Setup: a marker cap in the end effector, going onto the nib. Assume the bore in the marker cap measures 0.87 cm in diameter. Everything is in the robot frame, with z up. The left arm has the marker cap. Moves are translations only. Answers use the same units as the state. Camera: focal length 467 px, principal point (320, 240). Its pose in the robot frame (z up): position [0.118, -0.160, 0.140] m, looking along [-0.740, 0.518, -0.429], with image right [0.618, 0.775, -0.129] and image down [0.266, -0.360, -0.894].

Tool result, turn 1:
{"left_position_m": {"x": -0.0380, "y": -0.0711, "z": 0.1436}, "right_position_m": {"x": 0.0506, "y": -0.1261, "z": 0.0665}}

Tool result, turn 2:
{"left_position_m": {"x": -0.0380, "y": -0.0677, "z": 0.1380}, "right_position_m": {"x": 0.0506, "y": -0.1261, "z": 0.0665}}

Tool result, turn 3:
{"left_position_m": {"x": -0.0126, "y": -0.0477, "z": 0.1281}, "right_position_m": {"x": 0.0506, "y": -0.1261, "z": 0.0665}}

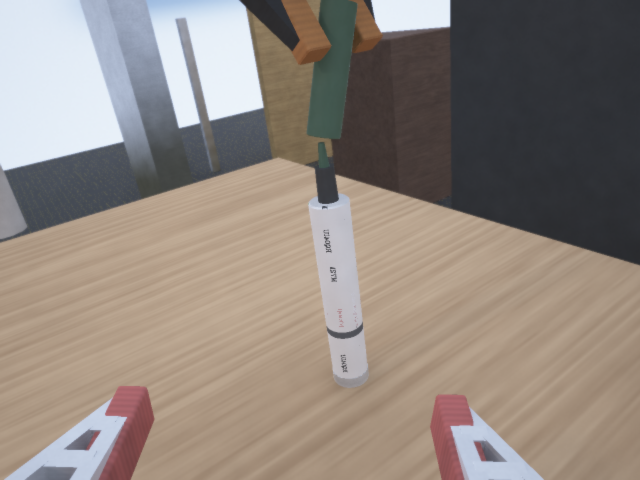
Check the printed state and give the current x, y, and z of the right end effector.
{"x": 0.0506, "y": -0.1261, "z": 0.0665}
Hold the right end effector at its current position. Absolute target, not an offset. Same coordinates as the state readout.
{"x": 0.0506, "y": -0.1261, "z": 0.0665}
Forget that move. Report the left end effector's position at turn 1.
{"x": -0.0380, "y": -0.0711, "z": 0.1436}
